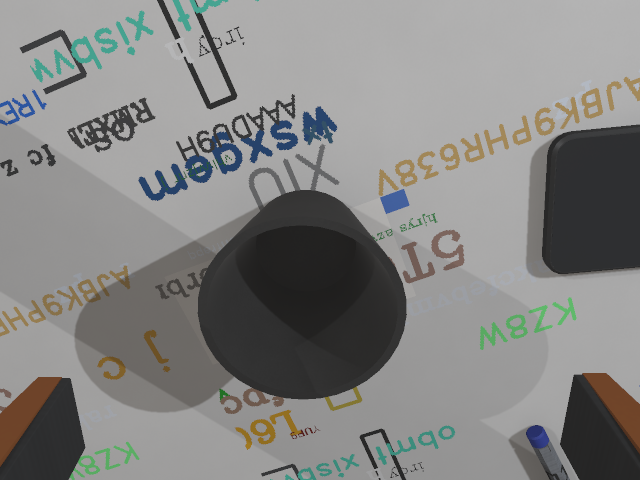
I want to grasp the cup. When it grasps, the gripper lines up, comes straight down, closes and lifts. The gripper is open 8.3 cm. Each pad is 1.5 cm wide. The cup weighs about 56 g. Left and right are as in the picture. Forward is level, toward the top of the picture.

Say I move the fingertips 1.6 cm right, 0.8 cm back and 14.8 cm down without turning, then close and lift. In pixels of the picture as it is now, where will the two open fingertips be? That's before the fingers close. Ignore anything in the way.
(258, 191) and (457, 190)

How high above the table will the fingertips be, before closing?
3.6 cm

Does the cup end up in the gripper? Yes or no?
No

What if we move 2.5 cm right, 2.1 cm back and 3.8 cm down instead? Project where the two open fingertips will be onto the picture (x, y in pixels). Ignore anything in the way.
(253, 377) and (588, 374)
